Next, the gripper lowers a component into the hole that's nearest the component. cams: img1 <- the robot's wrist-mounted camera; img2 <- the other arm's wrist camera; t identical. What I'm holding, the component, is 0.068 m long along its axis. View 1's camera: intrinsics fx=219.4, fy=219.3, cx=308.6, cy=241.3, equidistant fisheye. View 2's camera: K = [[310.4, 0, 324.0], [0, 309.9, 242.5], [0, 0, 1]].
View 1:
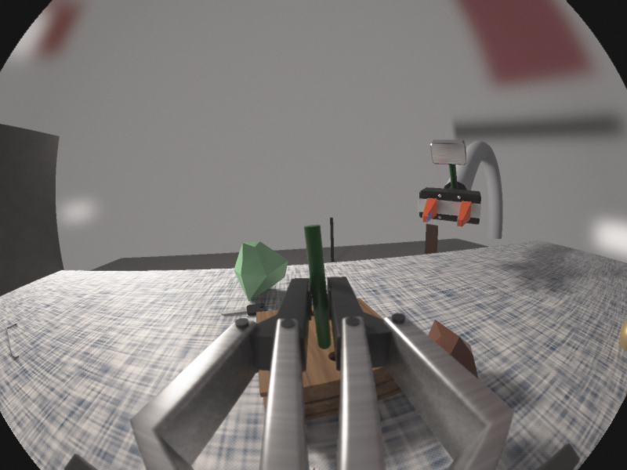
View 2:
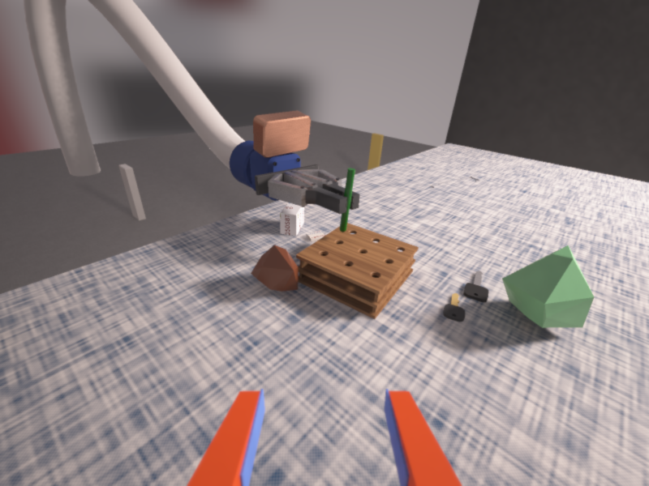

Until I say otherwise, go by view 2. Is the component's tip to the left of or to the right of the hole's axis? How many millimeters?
3 mm right
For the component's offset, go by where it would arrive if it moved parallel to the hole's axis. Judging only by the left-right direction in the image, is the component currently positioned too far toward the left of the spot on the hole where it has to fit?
No
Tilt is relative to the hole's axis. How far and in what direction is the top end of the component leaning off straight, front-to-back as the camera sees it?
3° away from the camera
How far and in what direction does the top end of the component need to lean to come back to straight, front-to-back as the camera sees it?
3° toward the camera
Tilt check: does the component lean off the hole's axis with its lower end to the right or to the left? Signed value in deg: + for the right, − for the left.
-3
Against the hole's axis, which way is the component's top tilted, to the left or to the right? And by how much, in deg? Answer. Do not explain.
3° right
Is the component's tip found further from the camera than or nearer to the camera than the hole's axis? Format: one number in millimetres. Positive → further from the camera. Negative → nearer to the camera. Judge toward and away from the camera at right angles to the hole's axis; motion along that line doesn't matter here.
7
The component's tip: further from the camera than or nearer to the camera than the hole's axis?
Further
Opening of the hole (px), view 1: (336, 356)
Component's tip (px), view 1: (324, 347)
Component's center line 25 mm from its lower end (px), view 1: (320, 309)
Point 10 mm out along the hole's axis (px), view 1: (336, 343)
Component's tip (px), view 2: (342, 231)
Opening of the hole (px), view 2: (339, 242)
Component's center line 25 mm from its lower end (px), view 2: (345, 210)
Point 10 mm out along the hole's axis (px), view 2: (339, 233)
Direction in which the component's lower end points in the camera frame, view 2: [-0.10, 0.88, 0.46]
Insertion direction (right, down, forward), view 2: [-0.05, 0.86, 0.51]
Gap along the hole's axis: 9 mm
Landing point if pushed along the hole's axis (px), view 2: (341, 239)
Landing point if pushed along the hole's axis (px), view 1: (324, 359)
